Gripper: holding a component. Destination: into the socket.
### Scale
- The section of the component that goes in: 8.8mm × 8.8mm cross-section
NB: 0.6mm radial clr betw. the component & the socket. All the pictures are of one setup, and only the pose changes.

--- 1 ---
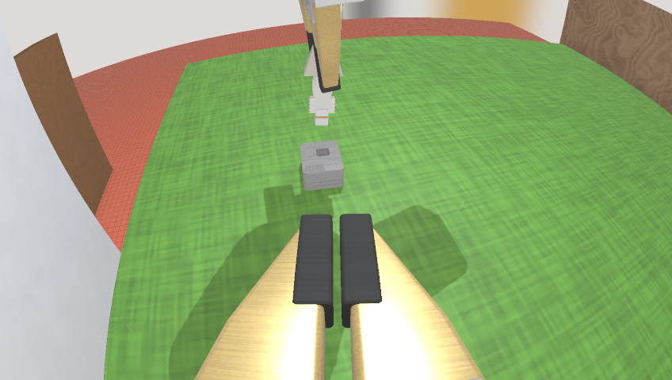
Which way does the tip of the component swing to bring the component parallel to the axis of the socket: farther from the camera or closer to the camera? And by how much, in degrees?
Farther, 6 deg

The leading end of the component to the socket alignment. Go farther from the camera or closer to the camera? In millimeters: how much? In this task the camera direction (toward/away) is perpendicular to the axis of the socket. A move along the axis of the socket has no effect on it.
Farther, 8.3 mm

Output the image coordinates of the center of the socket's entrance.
(322, 152)

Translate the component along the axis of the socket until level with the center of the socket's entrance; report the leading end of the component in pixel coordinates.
(323, 158)

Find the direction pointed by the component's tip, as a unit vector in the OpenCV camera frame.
[-0.05, 0.81, 0.59]

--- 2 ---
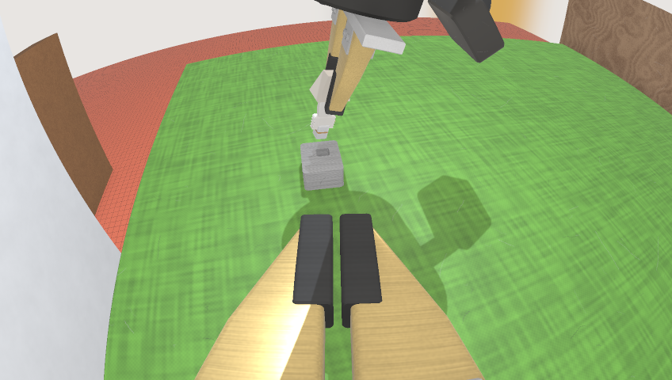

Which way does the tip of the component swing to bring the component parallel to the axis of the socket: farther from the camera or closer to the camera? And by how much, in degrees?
Closer, 5 deg

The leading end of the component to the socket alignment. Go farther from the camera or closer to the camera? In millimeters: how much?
Closer, 6.5 mm

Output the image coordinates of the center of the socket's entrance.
(322, 152)

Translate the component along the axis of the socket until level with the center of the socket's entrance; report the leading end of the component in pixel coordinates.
(320, 147)

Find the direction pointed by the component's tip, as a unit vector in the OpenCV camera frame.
[-0.22, 0.67, 0.71]

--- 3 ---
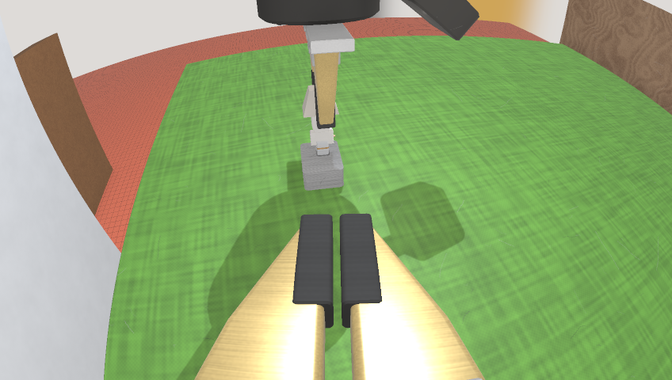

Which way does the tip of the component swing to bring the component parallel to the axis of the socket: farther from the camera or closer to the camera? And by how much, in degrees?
0 deg

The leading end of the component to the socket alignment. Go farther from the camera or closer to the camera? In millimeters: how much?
0.0 mm

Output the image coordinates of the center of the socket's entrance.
(322, 152)

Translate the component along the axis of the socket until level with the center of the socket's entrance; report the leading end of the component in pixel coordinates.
(322, 152)

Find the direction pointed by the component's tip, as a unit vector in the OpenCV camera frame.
[0.02, 0.73, 0.68]

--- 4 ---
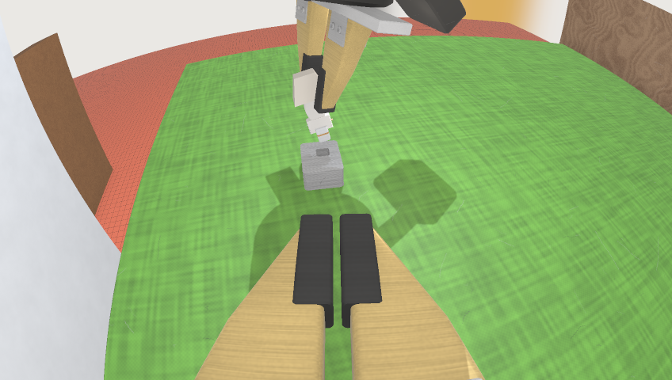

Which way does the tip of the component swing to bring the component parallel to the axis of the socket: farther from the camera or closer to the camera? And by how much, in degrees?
0 deg

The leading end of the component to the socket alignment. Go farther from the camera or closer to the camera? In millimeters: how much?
0.0 mm

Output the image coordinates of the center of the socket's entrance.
(322, 152)

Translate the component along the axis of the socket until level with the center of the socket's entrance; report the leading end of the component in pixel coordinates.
(325, 152)

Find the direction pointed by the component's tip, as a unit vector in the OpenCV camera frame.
[0.23, 0.70, 0.67]

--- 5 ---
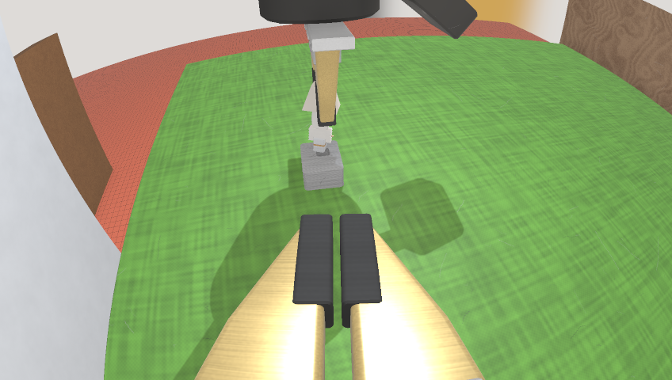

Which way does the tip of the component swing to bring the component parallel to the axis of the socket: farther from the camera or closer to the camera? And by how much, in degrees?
Farther, 1 deg

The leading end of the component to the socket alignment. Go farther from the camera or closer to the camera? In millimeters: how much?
Closer, 3.5 mm

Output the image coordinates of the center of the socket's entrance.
(322, 152)

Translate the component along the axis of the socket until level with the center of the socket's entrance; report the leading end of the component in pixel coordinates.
(319, 149)

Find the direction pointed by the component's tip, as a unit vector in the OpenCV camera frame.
[-0.06, 0.75, 0.66]

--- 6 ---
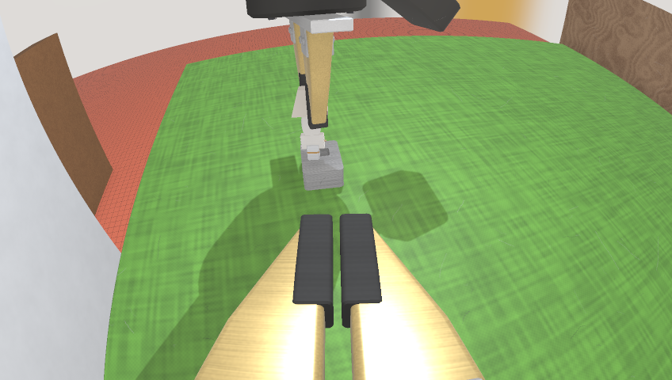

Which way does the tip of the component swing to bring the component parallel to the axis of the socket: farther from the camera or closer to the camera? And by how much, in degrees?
Farther, 7 deg

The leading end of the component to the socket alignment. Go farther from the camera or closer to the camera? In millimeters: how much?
Farther, 7.7 mm

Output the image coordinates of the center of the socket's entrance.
(322, 152)

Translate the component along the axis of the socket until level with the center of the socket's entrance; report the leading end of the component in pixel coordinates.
(314, 158)

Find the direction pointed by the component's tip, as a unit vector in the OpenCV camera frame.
[0.04, 0.81, 0.59]
